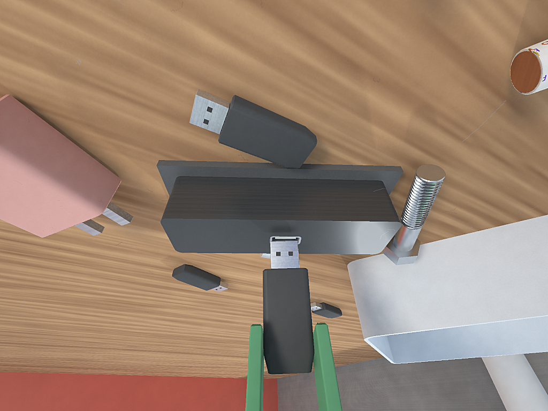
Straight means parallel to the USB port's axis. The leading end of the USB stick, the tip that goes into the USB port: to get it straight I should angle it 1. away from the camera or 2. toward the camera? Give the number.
1
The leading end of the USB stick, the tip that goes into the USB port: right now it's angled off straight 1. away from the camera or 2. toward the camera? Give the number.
2
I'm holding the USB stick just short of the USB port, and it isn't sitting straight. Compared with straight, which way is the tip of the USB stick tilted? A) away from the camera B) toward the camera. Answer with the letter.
B
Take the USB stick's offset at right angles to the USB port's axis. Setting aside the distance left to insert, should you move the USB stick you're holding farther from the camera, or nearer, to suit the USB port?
Farther
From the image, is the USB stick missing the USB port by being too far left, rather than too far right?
Yes
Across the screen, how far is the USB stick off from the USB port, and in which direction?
0.8 mm to the left
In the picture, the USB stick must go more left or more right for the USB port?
More right
